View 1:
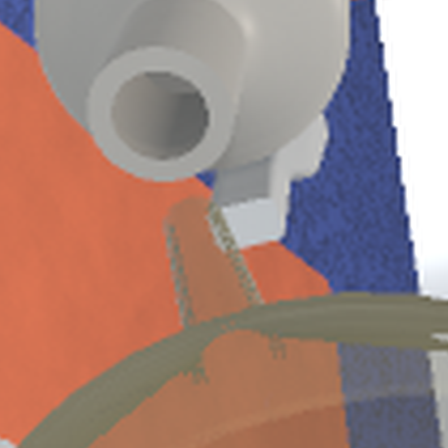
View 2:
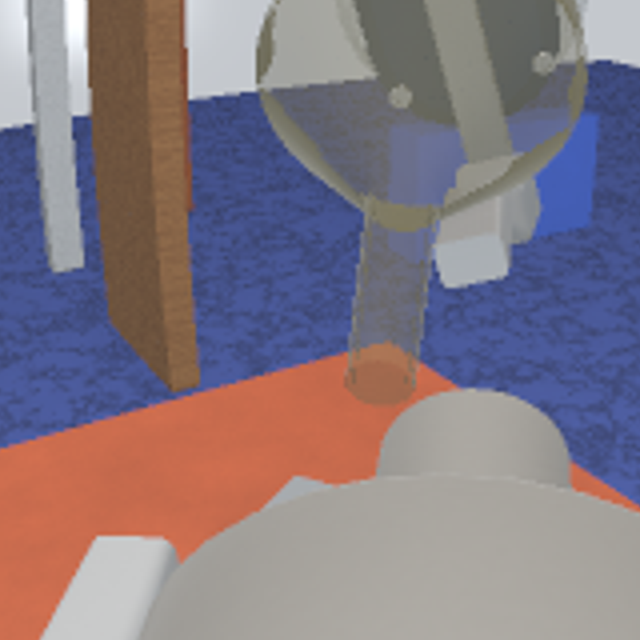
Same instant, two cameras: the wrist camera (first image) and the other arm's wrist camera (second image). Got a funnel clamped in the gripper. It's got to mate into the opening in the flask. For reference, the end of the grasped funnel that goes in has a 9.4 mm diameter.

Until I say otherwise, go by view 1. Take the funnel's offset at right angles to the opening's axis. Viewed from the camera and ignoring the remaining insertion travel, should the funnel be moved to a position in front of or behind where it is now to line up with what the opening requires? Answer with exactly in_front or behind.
in_front

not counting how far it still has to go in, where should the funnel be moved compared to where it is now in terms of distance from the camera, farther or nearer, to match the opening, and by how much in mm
nearer, 7.6 mm

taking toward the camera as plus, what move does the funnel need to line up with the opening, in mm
+7.6 mm

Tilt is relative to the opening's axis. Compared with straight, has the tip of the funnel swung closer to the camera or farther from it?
farther

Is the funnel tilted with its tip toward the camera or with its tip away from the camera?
It's tilted 7.7° with its tip away from the camera.

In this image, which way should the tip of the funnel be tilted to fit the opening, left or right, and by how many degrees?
Right, 12.5 degrees

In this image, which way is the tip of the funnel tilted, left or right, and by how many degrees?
Left, 12.5 degrees

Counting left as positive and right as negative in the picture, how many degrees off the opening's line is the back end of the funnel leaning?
-12.5°

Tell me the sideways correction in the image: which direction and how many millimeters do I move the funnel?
Left, 7.8 mm

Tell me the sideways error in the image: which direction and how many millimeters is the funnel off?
Right, 7.8 mm

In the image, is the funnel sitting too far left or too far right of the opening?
Right
